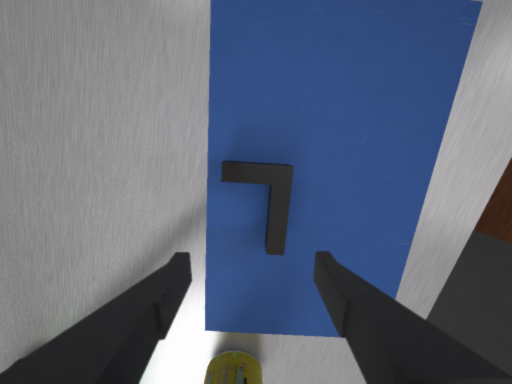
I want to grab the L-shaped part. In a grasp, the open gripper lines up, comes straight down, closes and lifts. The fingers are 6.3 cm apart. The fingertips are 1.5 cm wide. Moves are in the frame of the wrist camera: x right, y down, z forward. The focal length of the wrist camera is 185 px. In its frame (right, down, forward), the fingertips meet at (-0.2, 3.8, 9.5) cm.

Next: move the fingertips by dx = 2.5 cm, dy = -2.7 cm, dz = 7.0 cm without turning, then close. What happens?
The fingers miss it, and close on air.
